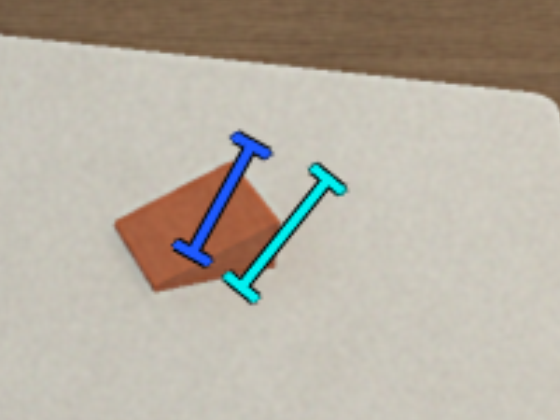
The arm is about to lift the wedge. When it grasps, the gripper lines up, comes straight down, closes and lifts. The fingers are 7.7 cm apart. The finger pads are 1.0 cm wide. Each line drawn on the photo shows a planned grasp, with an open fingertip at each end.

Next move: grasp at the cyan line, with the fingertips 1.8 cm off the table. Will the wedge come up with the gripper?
No
